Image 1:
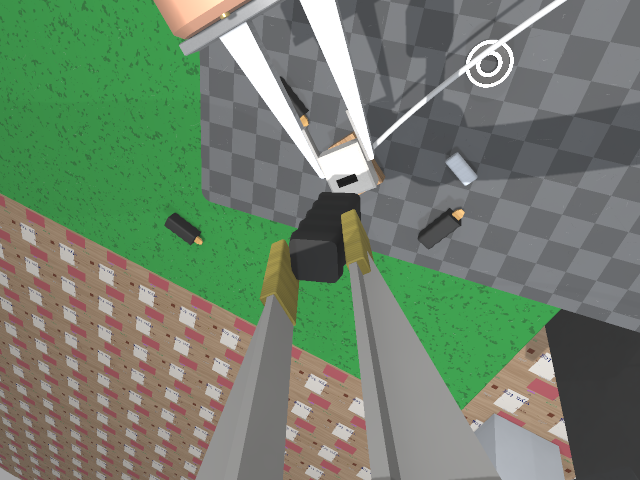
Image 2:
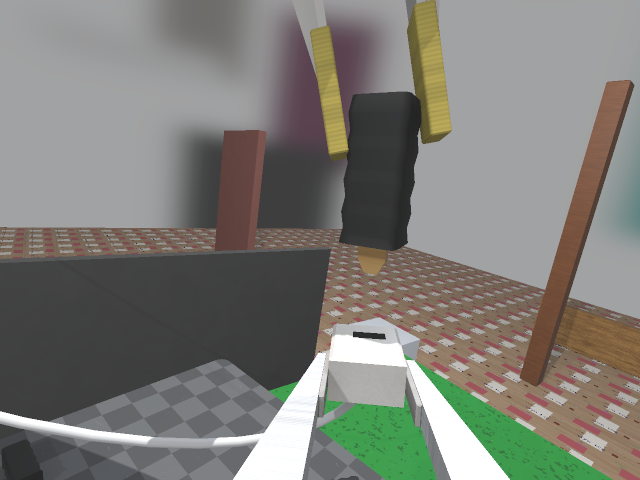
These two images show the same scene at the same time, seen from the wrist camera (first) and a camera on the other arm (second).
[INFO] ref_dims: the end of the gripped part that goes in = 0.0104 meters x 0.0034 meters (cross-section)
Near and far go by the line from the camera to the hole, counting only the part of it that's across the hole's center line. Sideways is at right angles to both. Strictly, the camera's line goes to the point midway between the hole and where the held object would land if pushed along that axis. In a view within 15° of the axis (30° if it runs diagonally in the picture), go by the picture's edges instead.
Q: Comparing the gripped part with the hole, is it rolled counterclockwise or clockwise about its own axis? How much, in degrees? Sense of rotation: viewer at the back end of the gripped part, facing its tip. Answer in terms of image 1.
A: clockwise, 22 deg
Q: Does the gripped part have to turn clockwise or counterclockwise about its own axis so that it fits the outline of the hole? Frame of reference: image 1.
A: counterclockwise
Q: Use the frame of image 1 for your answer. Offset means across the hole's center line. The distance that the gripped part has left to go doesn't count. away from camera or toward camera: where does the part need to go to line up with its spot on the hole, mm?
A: toward camera, 3 mm
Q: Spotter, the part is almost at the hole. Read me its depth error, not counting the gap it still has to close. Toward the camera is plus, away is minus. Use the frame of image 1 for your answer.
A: -3 mm
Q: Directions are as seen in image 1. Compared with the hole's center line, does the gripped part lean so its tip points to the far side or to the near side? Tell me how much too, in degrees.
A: near side, 2 deg
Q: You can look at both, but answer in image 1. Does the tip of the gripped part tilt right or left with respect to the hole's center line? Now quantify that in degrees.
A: right, 2 deg
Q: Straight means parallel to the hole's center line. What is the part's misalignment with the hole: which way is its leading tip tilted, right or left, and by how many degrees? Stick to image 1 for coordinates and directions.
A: Right, 2 degrees
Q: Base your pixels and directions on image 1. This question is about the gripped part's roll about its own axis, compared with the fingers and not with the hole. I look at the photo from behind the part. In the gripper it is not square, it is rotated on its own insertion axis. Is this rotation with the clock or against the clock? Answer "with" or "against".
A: with
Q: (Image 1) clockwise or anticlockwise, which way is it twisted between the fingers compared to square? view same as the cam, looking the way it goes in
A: clockwise
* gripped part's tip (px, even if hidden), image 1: [344, 203]
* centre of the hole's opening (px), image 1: [347, 180]
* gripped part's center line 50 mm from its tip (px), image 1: [320, 248]
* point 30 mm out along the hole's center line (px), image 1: [337, 199]
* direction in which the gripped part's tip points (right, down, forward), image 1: [0.25, -0.45, 0.86]
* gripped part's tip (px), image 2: [370, 273]
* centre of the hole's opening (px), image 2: [369, 335]
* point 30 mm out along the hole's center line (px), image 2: [373, 256]
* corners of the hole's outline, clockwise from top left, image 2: [352, 331], [384, 333], [386, 339], [352, 337]
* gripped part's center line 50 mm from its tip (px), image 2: [384, 132]
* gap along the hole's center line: 23 mm
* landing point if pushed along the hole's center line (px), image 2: [367, 329]
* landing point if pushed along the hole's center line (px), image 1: [350, 188]
